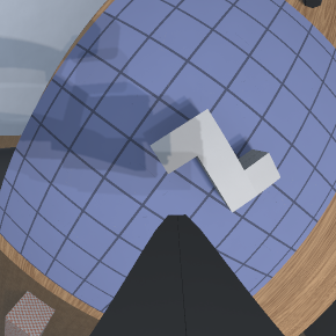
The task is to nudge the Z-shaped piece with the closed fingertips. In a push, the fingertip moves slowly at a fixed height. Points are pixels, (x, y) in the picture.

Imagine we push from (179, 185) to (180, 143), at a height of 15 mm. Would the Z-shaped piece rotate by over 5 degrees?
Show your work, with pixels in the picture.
In the picture, it goes mostly up.
The center of mass is at (216, 160).
The push's line passes left of the center of mass.
Pushing up, left of the center of mass, turns it clockwise.
Answer: Yes.
